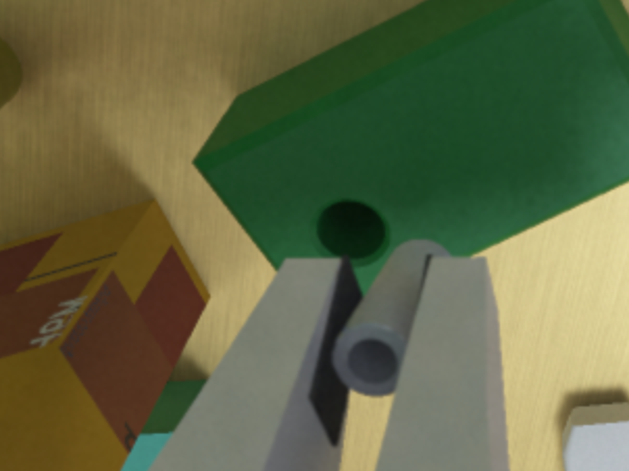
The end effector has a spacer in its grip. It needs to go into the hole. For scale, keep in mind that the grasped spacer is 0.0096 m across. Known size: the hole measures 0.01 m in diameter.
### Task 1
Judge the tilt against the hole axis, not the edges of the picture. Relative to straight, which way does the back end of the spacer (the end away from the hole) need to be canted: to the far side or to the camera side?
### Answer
Far side
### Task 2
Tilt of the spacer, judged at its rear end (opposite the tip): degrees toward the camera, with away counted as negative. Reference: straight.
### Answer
7°
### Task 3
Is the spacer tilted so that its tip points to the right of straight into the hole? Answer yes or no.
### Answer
yes
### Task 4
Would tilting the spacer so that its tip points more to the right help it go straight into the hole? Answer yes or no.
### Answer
no
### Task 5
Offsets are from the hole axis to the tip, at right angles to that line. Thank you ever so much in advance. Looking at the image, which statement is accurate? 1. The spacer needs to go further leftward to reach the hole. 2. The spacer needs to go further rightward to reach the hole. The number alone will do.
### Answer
1
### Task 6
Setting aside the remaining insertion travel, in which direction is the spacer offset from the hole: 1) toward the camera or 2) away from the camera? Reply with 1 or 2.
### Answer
1
